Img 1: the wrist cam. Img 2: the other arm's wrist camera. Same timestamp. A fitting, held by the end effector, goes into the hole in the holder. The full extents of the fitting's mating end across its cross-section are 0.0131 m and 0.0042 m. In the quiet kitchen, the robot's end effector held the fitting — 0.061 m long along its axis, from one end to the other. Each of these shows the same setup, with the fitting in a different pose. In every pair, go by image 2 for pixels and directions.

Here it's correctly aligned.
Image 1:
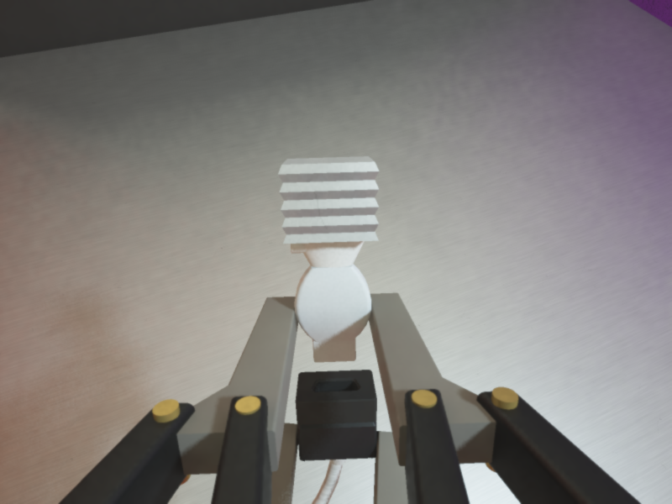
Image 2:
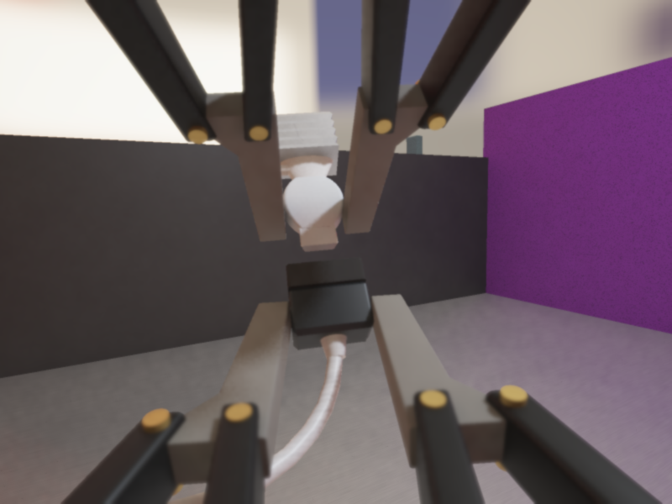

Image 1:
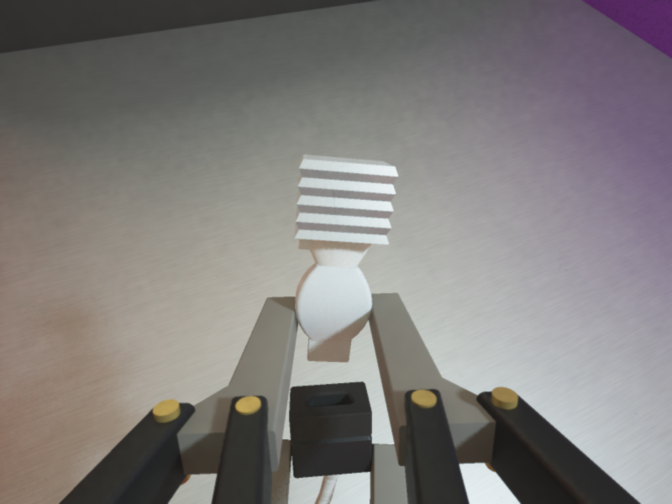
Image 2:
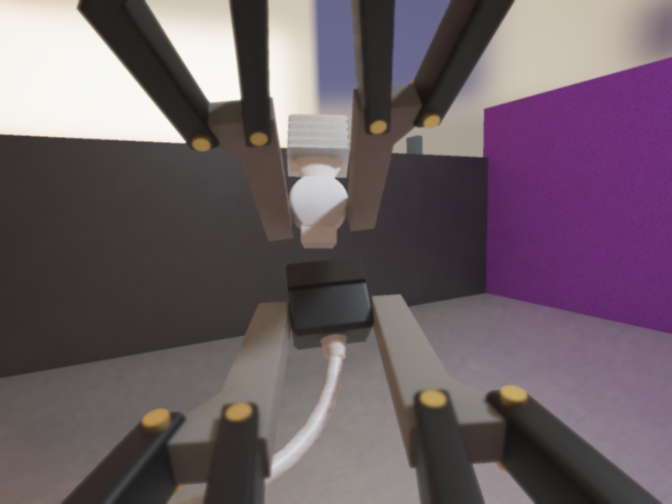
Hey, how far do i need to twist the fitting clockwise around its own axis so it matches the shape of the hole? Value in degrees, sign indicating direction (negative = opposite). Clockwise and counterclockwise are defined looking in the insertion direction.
0
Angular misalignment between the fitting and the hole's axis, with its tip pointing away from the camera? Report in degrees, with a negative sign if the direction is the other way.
-1
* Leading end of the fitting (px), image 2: [318, 245]
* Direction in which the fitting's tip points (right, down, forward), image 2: [0.03, 0.85, -0.52]
